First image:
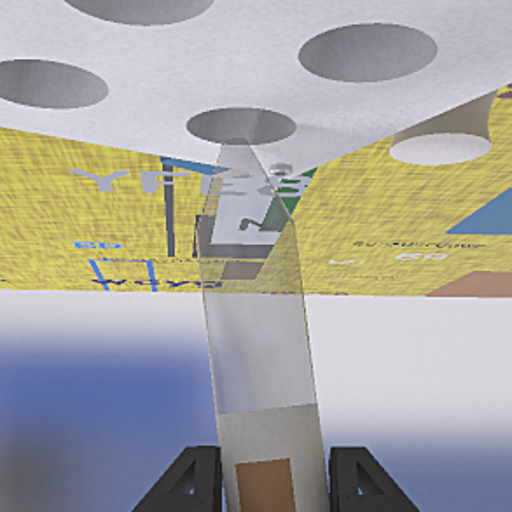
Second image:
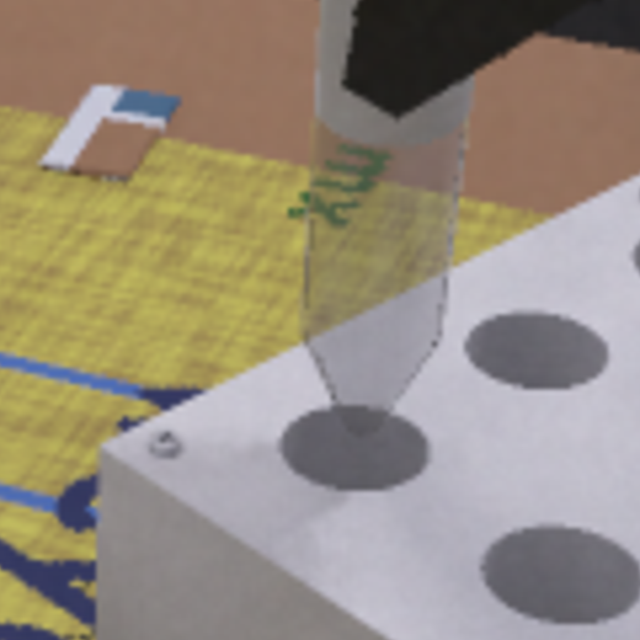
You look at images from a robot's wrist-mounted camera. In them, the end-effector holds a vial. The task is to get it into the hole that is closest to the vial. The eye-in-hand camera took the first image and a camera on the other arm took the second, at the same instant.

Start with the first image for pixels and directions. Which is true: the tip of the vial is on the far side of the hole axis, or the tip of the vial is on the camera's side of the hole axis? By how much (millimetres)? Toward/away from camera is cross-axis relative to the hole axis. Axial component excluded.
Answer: Camera's side, 0.3 mm
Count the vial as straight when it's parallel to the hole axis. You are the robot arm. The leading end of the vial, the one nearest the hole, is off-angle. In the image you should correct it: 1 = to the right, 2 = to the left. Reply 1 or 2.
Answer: 1
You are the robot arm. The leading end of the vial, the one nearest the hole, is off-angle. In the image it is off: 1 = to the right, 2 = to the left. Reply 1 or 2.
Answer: 2
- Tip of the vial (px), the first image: (234, 142)
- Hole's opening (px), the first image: (241, 127)
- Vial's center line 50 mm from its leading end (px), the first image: (273, 465)
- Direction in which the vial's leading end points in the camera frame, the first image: [-0.12, -0.99, 0.08]
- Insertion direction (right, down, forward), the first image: [0.00, -1.00, 0.08]
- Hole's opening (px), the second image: (354, 447)
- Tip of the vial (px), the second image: (361, 425)
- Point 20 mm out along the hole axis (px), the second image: (373, 292)
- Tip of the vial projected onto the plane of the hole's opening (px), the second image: (359, 442)
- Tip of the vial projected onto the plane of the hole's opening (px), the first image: (234, 126)
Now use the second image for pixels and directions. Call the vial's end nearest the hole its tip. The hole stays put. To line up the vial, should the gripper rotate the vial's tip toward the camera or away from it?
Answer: Rotate the tip 7° toward the camera.
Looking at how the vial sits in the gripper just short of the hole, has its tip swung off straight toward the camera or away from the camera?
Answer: Its tip has swung 7° away from the camera.
